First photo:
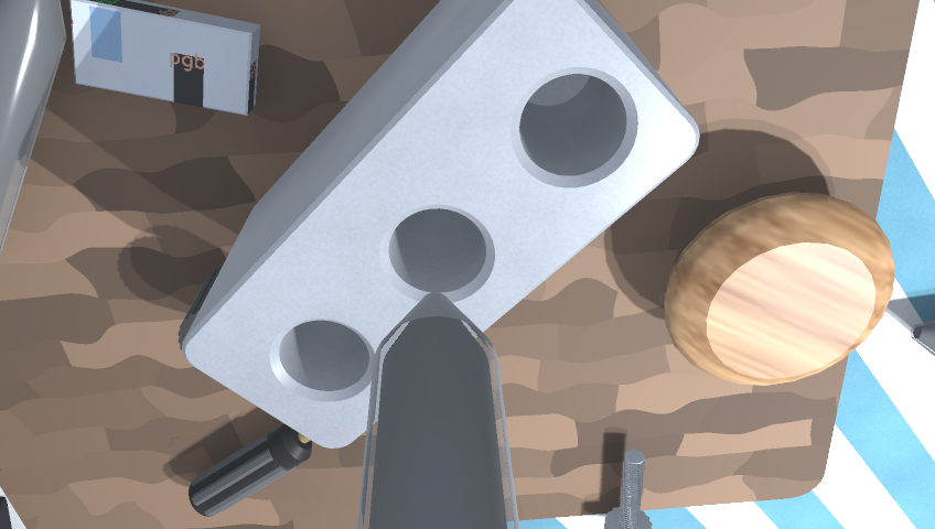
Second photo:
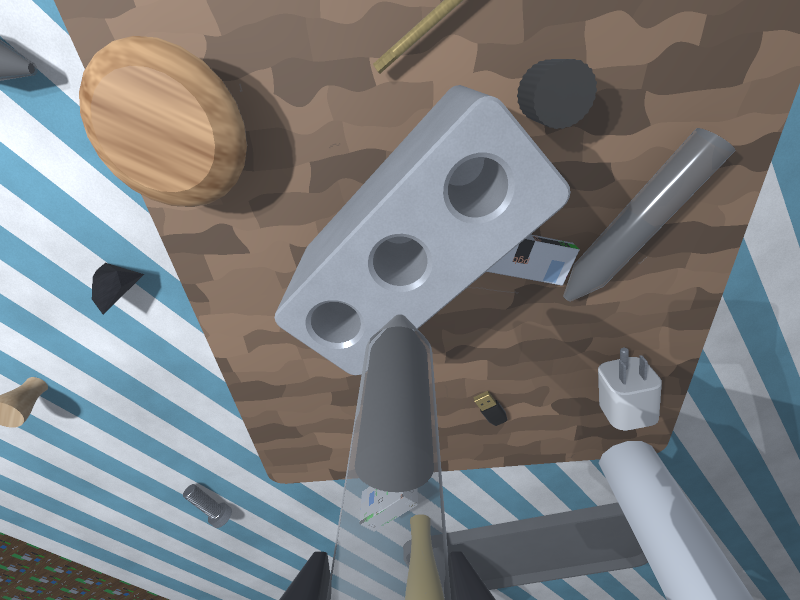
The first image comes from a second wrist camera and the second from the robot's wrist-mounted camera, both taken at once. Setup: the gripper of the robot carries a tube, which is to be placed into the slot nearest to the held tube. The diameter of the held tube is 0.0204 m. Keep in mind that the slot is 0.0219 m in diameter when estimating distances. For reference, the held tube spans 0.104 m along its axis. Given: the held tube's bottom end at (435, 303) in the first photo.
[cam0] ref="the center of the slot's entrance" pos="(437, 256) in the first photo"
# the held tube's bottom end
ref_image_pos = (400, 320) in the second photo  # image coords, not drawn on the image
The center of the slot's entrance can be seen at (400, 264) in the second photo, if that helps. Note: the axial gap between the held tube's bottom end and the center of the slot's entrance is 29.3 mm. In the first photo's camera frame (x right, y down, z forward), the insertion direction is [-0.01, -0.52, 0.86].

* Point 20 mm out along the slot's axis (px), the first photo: (435, 307)
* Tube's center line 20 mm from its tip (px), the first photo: (436, 374)
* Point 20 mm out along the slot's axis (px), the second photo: (400, 288)
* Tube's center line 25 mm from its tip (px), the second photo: (398, 368)
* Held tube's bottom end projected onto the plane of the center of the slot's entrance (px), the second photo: (399, 280)
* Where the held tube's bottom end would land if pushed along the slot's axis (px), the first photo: (438, 227)
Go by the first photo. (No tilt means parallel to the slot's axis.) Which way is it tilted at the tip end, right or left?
left
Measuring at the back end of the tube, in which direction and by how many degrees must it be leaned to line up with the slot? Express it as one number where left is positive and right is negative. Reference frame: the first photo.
+2°
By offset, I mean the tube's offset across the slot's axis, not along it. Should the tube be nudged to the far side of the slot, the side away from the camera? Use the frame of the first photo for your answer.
Yes
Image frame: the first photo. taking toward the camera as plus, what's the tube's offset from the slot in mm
+7.2 mm
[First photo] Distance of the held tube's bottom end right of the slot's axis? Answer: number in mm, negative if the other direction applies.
0.0
